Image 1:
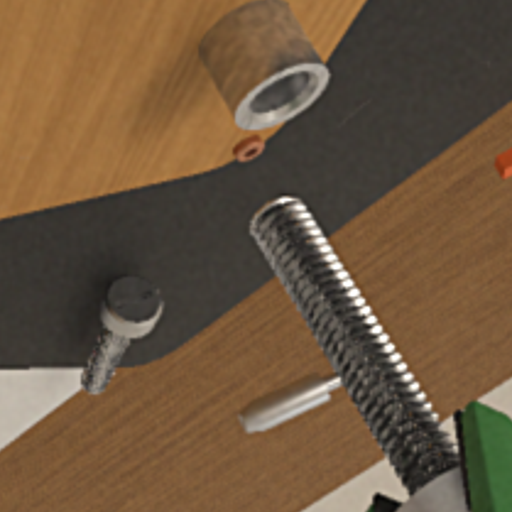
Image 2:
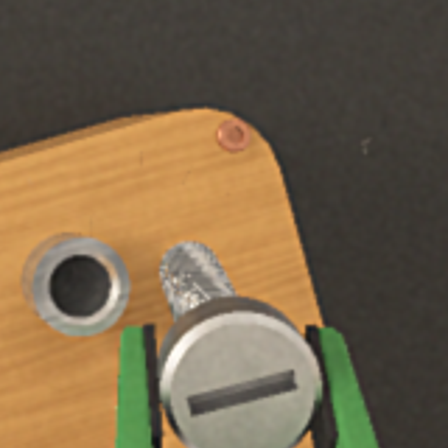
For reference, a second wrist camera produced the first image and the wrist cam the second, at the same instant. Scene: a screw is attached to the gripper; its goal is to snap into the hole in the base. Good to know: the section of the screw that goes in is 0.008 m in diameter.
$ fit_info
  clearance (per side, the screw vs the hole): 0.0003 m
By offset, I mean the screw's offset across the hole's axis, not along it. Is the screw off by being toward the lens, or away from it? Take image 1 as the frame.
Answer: Away from the lens, 9.7 mm.
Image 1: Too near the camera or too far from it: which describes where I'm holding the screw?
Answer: Too far from it.
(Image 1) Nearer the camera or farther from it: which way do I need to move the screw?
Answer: Nearer the camera.
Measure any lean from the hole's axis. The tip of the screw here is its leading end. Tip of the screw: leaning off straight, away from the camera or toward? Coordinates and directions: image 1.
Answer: Away
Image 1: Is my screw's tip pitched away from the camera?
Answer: Yes.
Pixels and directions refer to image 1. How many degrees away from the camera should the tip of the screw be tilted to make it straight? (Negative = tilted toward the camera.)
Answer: -12°
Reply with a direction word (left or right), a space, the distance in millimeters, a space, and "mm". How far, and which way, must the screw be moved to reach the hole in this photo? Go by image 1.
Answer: right 8.3 mm
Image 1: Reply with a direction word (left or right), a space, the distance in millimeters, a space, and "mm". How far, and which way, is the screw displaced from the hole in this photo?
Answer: left 8.3 mm
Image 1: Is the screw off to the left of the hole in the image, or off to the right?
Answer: It's off to the left.
